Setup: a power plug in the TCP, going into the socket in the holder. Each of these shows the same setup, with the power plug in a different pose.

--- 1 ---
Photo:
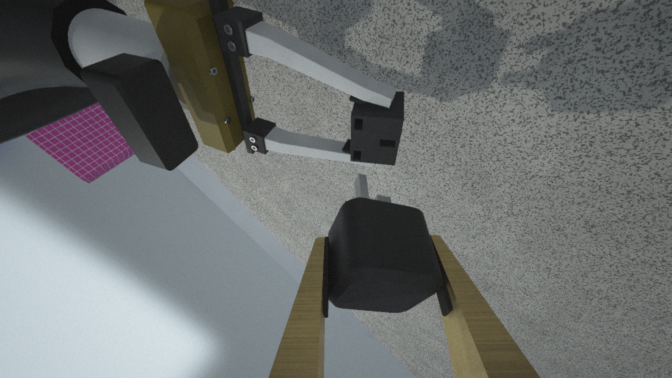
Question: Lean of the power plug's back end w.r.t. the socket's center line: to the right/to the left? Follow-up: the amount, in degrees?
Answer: right, 11°
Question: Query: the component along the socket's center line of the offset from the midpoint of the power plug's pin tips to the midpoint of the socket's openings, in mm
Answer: 27 mm

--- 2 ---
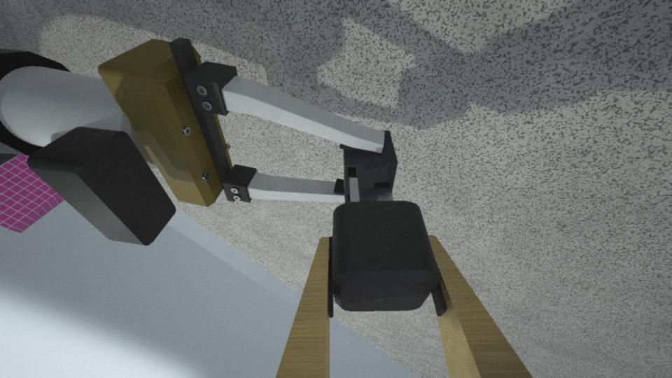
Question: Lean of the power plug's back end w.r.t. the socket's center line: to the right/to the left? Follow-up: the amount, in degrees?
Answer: 0°
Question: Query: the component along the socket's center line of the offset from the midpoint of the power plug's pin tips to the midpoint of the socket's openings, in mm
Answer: 7 mm

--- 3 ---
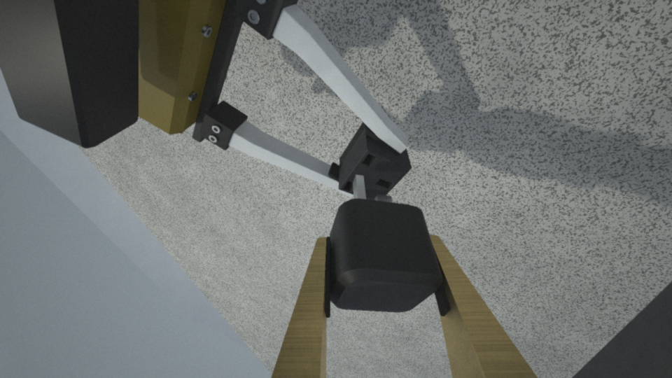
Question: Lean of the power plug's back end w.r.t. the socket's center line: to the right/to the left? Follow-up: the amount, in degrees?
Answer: right, 2°
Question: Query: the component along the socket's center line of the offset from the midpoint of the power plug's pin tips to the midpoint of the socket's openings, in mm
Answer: 9 mm

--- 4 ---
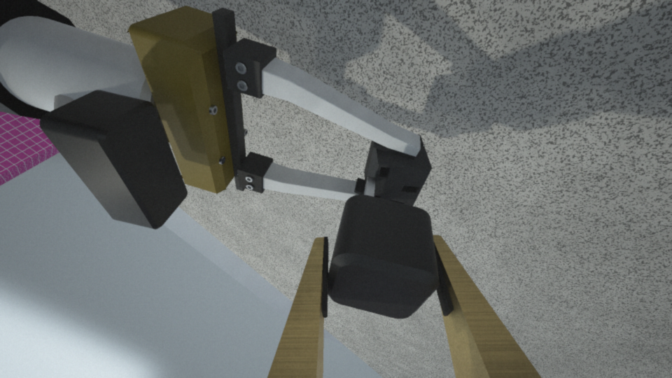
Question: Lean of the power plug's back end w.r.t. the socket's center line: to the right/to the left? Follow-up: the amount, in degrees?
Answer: left, 7°
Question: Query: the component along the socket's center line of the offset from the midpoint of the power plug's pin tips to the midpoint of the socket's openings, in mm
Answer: 5 mm

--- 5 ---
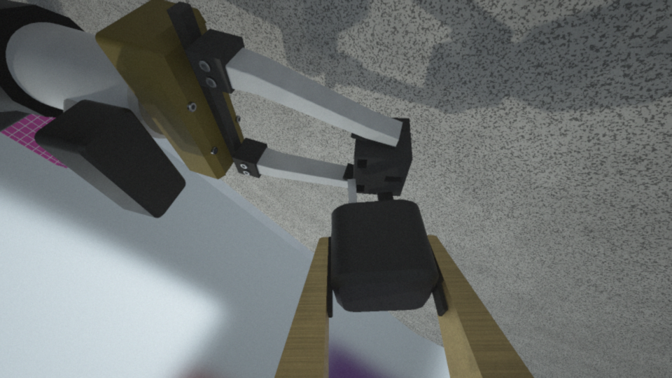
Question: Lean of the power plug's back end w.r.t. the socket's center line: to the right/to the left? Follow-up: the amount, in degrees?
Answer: right, 8°
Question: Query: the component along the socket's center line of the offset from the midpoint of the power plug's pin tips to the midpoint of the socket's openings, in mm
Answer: 6 mm

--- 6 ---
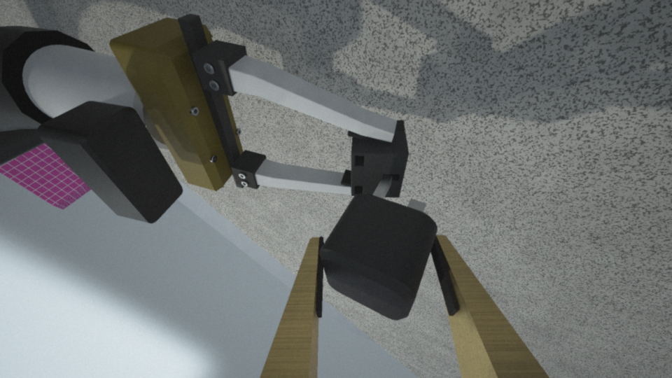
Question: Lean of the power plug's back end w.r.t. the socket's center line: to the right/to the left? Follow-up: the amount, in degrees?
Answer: left, 23°
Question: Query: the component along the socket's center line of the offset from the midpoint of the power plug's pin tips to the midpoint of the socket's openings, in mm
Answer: 7 mm

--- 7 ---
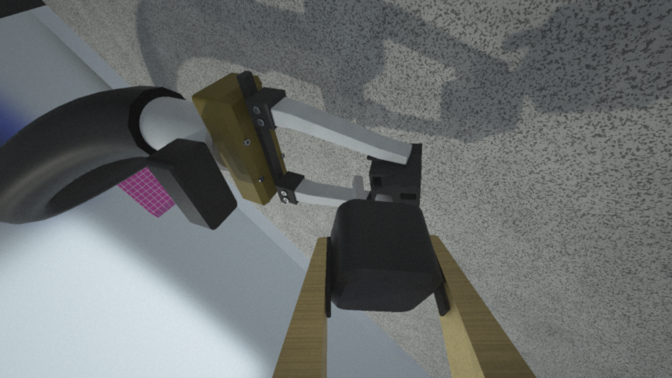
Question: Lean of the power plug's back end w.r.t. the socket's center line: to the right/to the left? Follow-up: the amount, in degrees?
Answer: right, 15°
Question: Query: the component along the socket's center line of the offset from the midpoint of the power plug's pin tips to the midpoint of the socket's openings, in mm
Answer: 9 mm

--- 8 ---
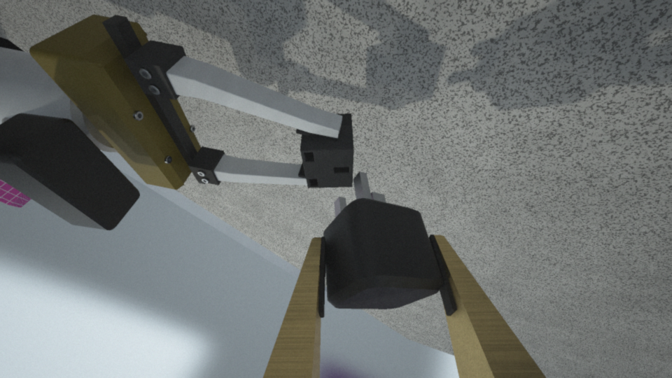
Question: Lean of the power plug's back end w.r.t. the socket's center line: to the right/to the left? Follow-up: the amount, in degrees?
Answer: right, 4°
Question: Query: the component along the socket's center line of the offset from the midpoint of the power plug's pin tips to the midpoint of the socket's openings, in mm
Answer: 14 mm
